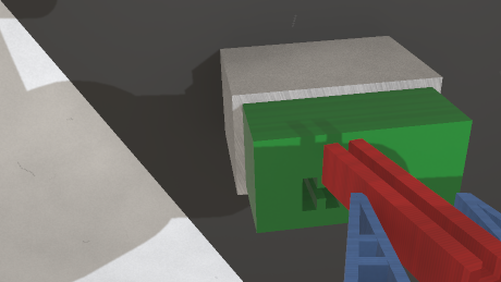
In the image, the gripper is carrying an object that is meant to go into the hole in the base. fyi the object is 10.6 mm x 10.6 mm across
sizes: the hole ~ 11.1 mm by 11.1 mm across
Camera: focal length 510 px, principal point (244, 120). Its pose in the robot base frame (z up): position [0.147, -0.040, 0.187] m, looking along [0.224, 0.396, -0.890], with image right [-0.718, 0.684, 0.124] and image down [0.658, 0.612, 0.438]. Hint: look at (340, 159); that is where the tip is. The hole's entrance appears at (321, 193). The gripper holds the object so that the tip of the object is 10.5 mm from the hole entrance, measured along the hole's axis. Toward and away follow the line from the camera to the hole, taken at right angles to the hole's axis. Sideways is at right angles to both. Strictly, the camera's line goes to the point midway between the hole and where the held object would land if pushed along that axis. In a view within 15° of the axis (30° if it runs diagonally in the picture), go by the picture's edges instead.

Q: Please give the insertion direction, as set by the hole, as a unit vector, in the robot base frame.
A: [0.00, 0.00, -1.00]

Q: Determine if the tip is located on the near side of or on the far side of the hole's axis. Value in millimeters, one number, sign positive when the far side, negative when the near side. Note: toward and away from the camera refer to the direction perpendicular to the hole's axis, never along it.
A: -15

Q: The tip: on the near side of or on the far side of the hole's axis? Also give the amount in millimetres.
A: 15 mm to the near side

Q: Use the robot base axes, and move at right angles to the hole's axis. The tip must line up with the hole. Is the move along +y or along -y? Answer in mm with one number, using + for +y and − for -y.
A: +12

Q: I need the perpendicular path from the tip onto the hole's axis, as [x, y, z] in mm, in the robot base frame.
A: [12.4, 11.9, 0.0]

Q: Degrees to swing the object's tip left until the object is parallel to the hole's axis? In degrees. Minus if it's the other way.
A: -13

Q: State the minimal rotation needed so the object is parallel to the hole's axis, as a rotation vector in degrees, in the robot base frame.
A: [7, 11, 0]

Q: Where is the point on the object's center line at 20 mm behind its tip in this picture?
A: (387, 200)

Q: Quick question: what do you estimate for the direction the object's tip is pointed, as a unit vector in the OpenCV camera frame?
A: [-0.35, -0.38, 0.86]

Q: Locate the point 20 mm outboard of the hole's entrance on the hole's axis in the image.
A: (342, 238)

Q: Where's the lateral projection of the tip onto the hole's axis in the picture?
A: (331, 215)

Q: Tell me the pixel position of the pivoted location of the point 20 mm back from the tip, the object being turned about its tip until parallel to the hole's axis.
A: (367, 206)
